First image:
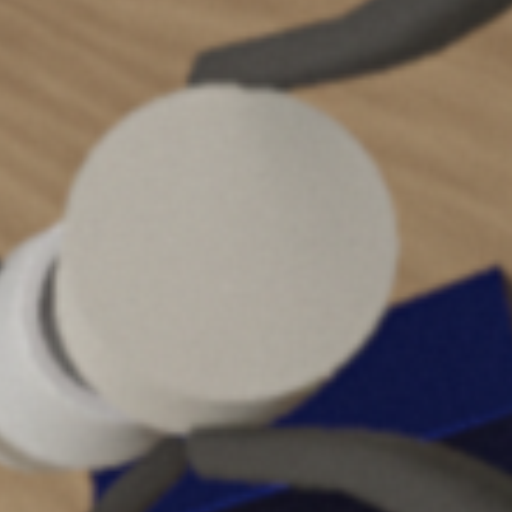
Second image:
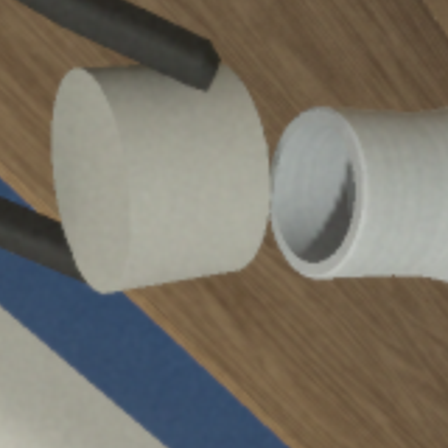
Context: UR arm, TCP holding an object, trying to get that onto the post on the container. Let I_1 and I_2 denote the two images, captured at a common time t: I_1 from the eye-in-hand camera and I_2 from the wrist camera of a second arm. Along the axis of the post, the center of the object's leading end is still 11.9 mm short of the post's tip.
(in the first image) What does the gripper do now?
Tilt the object's back end 2° right and 7° down in the image, pivoting on its leading end. Shift the object 5.0 mm left. Then slide it straight on.
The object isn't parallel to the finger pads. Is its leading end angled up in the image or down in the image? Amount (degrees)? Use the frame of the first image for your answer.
down, 12°
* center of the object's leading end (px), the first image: [200, 293]
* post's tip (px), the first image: [129, 309]
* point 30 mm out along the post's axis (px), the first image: [176, 268]
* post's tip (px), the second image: [312, 193]
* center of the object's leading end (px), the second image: [219, 167]
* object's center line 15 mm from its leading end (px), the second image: [109, 180]
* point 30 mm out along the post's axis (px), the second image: [100, 191]
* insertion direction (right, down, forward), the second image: [0.85, -0.04, 0.52]
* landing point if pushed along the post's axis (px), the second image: [296, 169]
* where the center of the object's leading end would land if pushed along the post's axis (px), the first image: [180, 308]
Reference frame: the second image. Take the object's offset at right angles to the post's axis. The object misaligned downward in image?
No
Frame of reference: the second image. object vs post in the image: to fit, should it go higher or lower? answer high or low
low
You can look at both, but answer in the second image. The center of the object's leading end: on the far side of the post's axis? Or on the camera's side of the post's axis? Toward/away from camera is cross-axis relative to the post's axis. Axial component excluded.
far side
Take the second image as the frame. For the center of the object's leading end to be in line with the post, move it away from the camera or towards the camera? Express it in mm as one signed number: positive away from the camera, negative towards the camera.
-3.9
